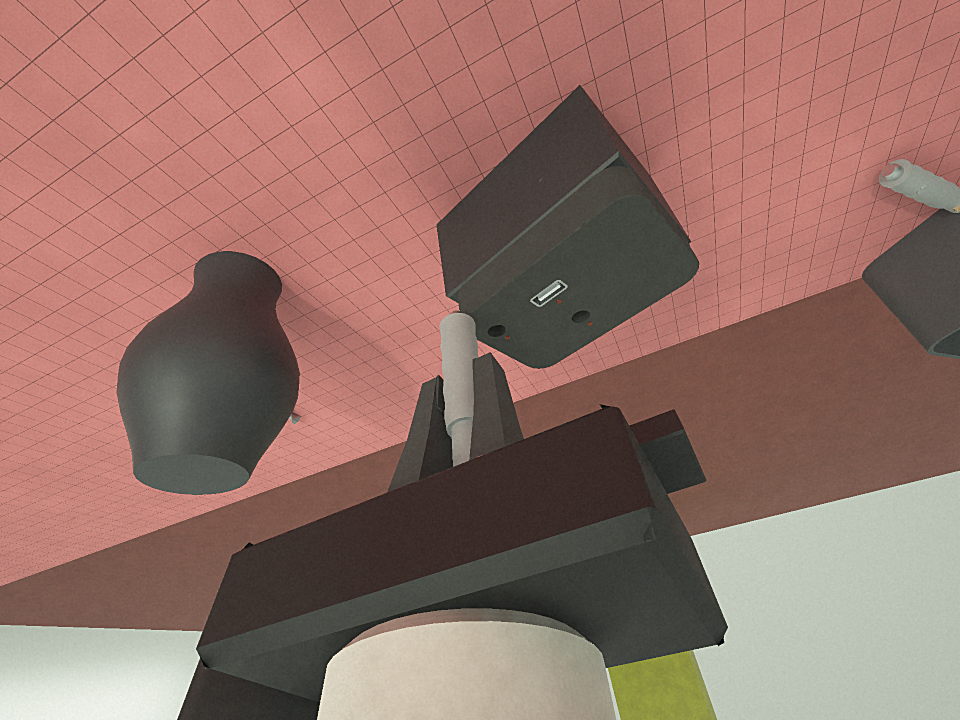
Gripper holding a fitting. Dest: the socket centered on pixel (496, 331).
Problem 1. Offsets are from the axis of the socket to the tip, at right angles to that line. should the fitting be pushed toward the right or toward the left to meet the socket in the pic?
toward the right
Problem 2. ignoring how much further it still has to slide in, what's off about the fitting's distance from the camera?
it's too close
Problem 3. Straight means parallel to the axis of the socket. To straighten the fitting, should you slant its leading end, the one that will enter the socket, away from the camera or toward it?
toward
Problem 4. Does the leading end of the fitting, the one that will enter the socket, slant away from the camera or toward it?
away
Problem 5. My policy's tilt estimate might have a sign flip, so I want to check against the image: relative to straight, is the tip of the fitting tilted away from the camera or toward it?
The tip is tilted away from the camera.
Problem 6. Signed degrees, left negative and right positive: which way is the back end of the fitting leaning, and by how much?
-2°
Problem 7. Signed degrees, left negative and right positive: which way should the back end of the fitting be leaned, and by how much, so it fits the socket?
+2°
